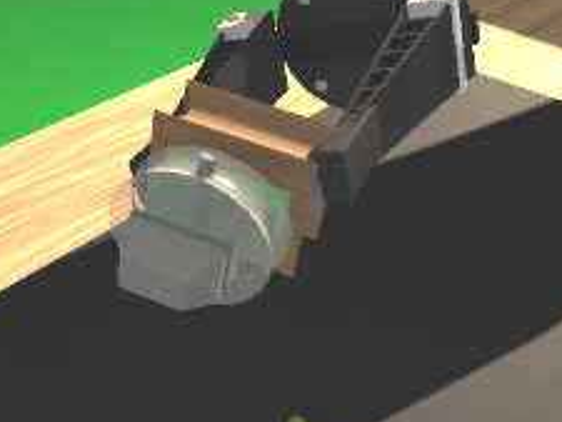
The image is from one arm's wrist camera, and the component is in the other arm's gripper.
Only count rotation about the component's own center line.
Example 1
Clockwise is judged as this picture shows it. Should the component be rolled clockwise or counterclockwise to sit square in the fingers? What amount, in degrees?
23° counterclockwise
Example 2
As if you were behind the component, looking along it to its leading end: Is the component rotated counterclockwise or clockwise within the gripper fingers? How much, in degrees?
23° counterclockwise
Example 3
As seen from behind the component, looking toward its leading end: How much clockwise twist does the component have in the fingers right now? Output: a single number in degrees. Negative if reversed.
-23
